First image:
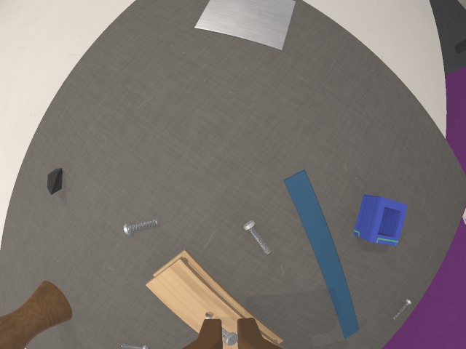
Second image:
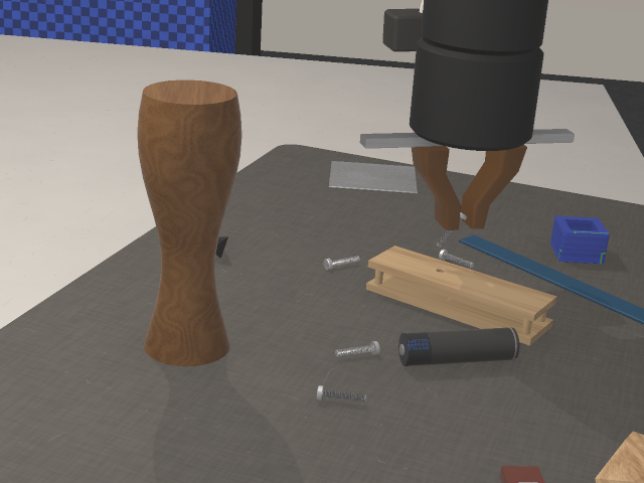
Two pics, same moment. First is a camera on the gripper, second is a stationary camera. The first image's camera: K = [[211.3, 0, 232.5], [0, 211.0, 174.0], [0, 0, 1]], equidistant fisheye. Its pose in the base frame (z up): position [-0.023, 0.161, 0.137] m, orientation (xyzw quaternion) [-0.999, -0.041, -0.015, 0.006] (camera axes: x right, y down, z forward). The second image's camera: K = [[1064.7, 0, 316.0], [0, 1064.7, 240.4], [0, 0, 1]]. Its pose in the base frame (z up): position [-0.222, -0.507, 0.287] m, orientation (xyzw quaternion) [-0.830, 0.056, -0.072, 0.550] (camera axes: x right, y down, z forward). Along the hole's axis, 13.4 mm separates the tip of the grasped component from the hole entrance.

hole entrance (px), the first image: [209, 315]
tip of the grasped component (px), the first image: [207, 319]
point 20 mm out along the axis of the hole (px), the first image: [207, 334]
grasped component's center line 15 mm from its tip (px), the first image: [221, 331]
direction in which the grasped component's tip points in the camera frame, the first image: [-0.59, 0.07, 0.81]
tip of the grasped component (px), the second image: [438, 245]
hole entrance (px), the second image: [440, 270]
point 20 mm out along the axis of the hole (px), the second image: [444, 240]
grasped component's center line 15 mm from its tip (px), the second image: [453, 226]
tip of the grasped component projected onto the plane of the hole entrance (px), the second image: [436, 265]
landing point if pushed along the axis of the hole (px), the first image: [209, 306]
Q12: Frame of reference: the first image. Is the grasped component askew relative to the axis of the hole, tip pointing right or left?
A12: left
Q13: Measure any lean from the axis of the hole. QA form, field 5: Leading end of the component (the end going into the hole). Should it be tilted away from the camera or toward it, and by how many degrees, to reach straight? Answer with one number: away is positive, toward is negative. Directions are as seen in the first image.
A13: -9°
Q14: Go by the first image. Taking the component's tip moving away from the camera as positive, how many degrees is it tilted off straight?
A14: 9°
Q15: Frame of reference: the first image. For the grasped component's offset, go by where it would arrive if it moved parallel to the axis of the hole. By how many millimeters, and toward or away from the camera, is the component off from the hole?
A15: 7.3 mm toward the camera.
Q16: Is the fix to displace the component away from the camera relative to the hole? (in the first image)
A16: Yes
